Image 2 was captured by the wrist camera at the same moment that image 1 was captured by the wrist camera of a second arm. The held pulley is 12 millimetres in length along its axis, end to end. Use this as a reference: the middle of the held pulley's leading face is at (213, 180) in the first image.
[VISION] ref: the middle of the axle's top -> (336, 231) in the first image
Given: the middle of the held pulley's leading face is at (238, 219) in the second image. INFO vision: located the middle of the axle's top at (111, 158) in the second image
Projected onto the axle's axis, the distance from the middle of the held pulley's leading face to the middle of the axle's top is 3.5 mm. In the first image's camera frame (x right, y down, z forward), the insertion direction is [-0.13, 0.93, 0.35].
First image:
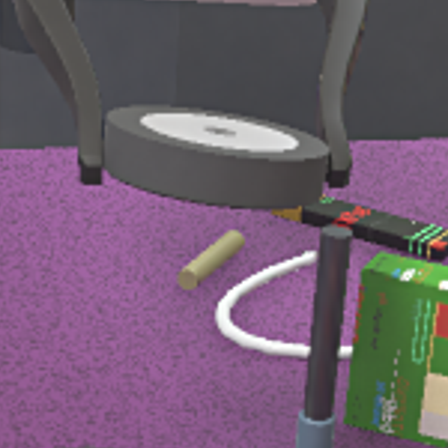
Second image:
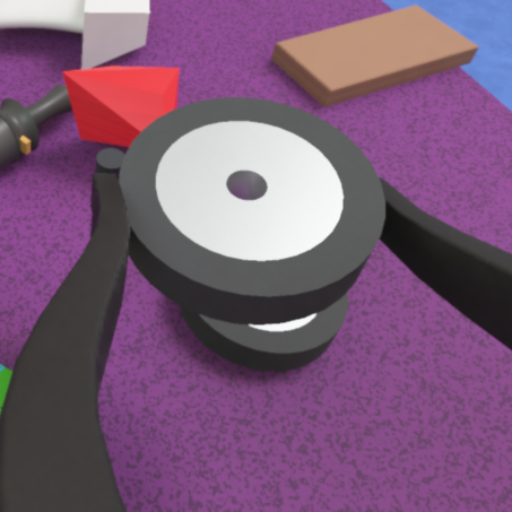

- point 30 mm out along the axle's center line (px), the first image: (350, 98)
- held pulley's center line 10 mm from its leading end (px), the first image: (219, 137)
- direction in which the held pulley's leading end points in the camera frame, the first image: [-0.19, 0.95, 0.26]
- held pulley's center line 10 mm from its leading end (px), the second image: (245, 189)
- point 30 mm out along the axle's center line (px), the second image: (121, 53)
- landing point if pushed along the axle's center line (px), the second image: (235, 230)
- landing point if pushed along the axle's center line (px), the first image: (212, 194)
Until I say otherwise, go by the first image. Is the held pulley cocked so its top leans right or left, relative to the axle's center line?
right
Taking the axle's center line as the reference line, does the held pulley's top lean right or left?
right
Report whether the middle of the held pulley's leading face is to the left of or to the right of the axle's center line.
left
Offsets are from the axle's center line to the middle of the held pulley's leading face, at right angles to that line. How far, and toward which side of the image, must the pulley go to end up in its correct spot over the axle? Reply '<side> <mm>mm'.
right 28.3mm
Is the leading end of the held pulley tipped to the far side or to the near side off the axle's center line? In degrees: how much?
near side, 5°
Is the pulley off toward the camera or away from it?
away
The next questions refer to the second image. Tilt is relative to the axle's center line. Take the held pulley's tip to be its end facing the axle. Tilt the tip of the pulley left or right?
Left
